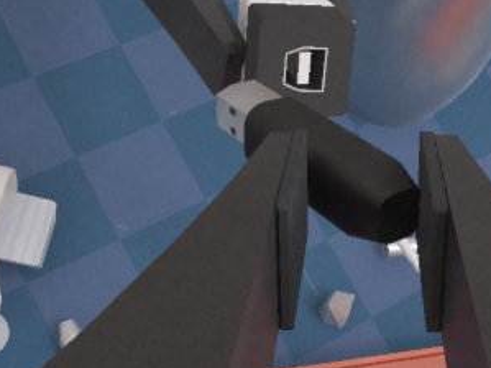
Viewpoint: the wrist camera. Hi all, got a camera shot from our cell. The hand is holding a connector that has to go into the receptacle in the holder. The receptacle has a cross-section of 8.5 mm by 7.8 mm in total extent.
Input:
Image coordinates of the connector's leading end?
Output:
[235, 105]
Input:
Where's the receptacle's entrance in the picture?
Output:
[305, 69]
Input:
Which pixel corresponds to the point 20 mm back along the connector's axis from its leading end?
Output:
[299, 148]
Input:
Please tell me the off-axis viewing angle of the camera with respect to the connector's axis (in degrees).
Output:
36
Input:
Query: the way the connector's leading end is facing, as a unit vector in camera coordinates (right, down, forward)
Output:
[-0.59, -0.41, 0.69]
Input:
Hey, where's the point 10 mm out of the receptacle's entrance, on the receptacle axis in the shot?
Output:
[317, 85]
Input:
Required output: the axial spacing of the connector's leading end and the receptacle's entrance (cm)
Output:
2.16
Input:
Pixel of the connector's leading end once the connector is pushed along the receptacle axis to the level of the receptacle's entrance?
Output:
[216, 67]
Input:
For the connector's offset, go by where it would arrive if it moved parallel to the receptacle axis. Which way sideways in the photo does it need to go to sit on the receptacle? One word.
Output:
right
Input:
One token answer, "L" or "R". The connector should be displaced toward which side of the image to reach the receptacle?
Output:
R
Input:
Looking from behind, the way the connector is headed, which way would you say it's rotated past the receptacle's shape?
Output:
Counterclockwise.
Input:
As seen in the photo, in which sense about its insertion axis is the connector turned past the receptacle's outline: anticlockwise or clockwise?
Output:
anticlockwise
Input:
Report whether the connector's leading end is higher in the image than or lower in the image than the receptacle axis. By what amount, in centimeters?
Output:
0.21 cm higher
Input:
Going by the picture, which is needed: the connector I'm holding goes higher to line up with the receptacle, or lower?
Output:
lower
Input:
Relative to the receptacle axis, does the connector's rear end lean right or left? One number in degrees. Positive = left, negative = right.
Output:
-19
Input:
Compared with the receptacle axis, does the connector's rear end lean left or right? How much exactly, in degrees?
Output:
19° right
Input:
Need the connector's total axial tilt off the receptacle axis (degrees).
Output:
20
